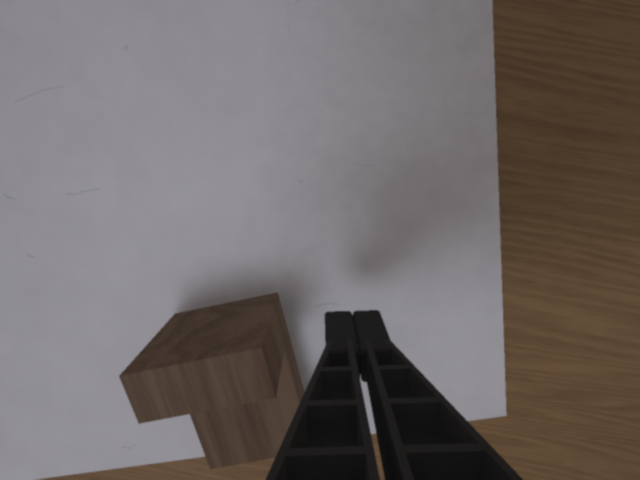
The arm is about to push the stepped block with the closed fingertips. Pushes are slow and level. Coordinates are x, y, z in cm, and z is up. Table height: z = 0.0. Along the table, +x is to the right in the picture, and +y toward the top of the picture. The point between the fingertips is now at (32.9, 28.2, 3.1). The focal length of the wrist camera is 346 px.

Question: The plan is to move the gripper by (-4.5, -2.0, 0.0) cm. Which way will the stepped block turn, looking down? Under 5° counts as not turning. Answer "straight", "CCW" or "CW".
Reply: CCW

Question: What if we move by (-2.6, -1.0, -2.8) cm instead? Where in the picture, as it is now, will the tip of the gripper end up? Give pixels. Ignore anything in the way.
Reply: (287, 314)
